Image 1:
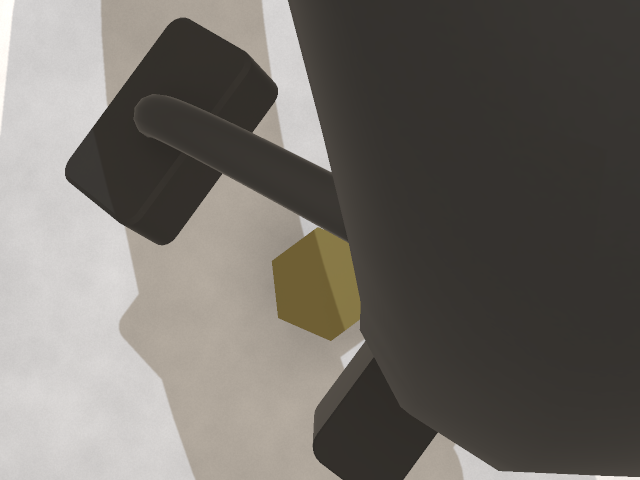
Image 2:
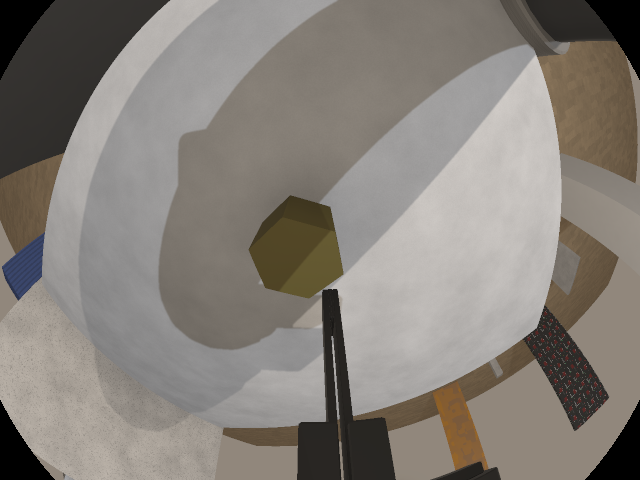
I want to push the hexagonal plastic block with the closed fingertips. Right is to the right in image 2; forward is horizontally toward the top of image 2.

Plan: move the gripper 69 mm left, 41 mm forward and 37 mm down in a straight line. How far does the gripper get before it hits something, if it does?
About 7 mm
